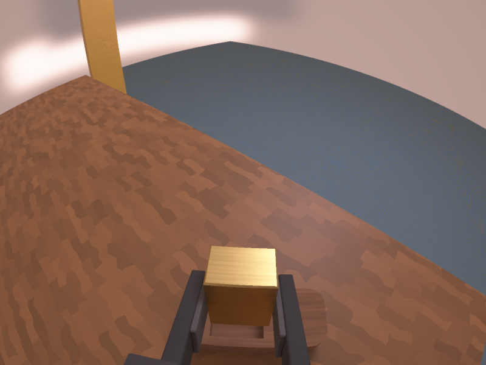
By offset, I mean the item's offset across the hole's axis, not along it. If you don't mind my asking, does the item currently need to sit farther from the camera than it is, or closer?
farther
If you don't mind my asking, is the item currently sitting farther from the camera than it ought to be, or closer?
closer
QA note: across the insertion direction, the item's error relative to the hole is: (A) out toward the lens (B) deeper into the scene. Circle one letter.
A
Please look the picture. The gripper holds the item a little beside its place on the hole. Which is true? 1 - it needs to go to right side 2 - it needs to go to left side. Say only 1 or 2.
2
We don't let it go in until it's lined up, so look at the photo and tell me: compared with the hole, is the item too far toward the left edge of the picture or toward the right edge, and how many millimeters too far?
Toward the right edge, 1.8 mm
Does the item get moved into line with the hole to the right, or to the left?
left
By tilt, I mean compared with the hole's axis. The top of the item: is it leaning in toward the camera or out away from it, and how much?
Out away from the camera, 7 degrees
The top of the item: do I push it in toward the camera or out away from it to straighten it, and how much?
In toward the camera, 7 degrees
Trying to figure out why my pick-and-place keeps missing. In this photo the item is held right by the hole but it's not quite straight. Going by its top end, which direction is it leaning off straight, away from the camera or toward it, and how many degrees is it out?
Away from the camera, 7°
